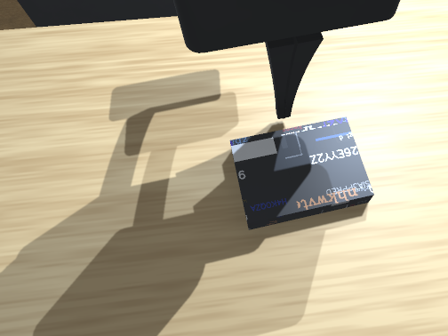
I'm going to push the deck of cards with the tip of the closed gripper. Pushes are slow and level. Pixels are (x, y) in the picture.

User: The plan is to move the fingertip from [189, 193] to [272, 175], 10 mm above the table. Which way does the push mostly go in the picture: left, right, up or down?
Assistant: right

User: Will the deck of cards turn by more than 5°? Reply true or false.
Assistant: false
